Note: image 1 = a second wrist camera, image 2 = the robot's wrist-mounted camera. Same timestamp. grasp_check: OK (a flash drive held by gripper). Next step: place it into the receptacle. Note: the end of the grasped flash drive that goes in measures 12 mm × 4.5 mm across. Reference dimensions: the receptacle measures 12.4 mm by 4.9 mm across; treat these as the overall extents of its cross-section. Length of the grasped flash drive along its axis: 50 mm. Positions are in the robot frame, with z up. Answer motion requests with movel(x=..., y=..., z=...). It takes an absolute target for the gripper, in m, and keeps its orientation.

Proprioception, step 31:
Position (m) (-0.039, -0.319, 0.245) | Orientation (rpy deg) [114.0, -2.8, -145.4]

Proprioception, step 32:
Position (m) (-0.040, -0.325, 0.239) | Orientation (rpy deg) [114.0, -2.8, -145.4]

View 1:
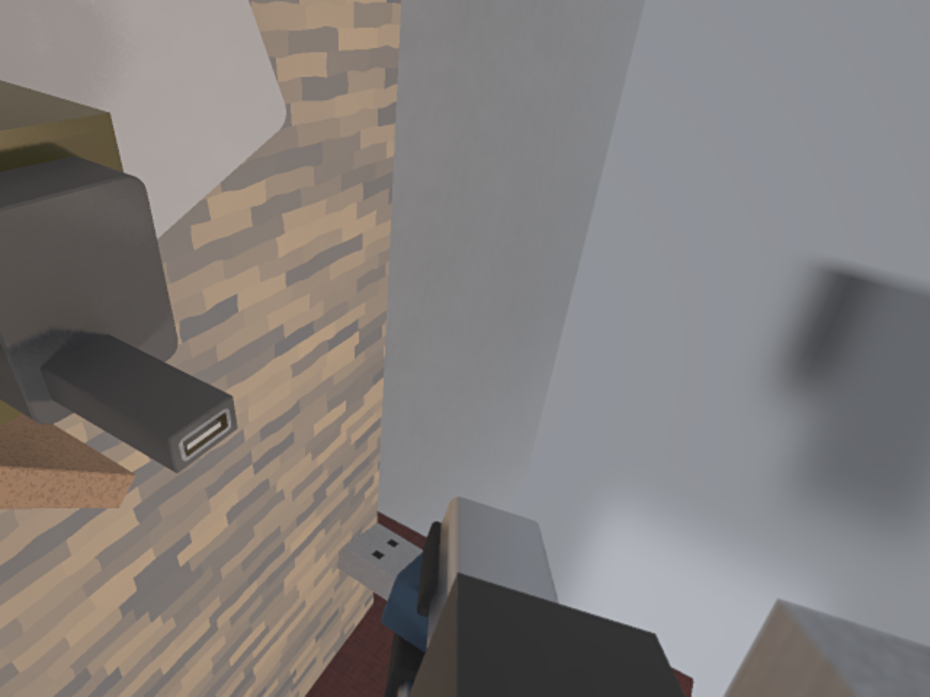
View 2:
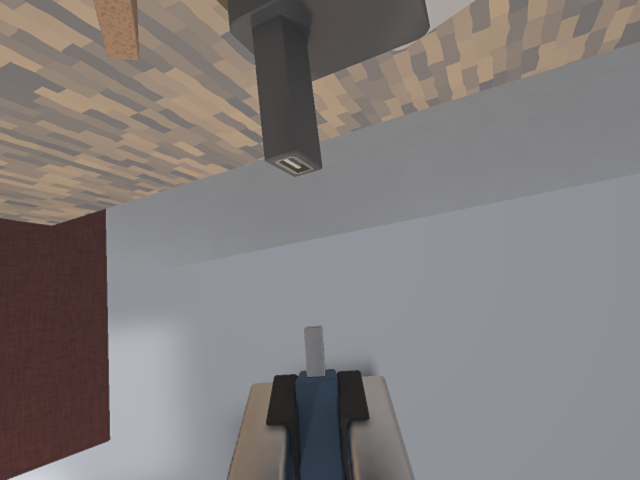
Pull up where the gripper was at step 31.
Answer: (-0.039, -0.319, 0.245)
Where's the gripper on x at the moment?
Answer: -0.040 m
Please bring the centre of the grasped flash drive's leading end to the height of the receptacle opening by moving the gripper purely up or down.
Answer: movel(x=-0.040, y=-0.325, z=0.191)
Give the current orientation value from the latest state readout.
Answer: [114.0, -2.8, -145.4]
